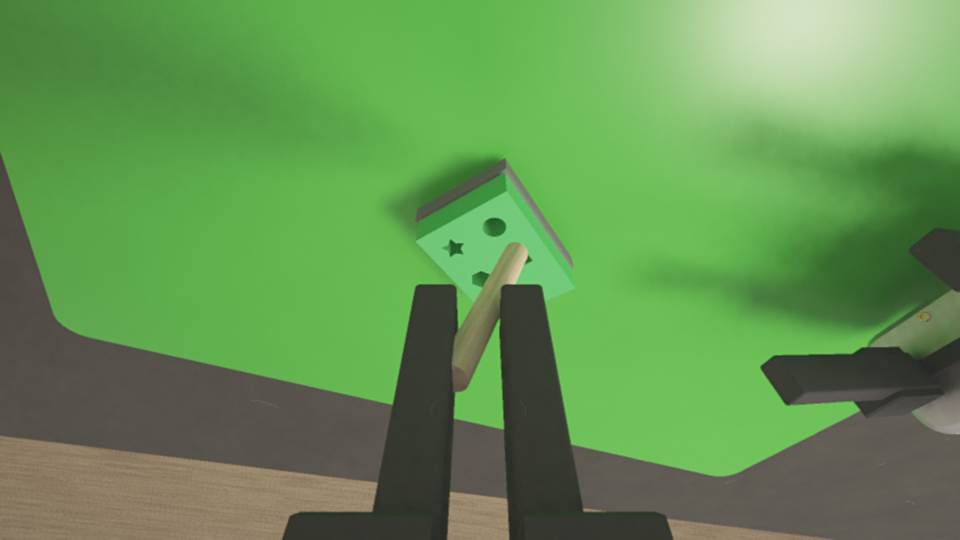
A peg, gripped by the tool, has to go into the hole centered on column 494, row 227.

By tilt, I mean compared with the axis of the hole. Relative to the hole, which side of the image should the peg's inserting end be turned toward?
Left
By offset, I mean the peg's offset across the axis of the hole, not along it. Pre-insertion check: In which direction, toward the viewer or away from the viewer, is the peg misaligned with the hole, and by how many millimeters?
Toward the viewer, 14.3 mm
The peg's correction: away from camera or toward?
Away from the camera.
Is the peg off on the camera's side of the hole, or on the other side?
the camera's side
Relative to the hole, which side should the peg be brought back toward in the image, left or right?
Left
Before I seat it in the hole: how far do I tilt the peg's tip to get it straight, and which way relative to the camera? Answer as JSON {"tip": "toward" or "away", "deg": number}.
{"tip": "toward", "deg": 14}
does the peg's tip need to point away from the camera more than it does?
no
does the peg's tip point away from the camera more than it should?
yes
